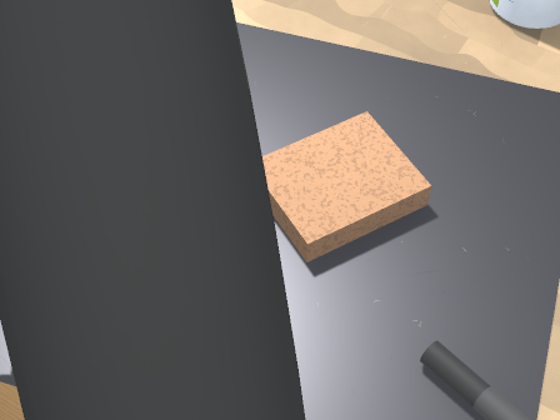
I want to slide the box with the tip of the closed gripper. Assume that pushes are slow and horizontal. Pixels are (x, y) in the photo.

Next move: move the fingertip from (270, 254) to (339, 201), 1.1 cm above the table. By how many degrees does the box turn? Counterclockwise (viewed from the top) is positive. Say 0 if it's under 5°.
16

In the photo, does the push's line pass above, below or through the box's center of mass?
Below it

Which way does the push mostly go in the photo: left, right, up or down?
right
